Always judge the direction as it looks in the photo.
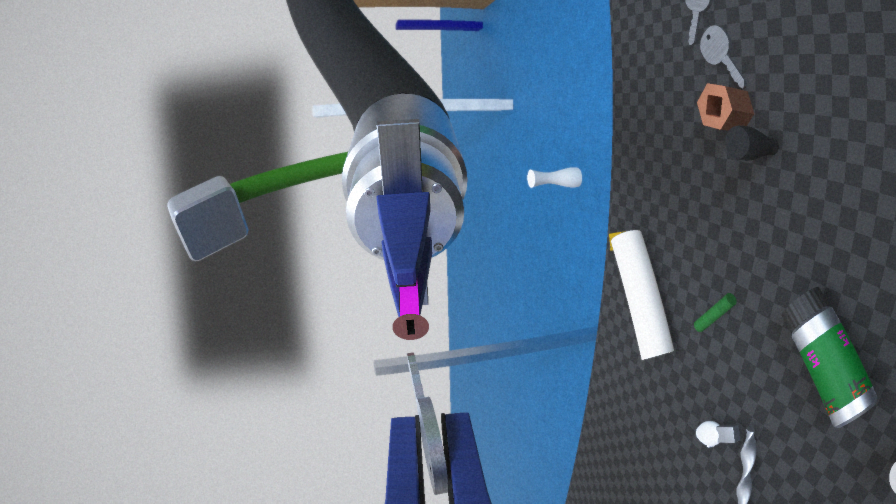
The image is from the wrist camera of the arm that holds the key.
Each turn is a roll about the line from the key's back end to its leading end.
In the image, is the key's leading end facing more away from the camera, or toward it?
away
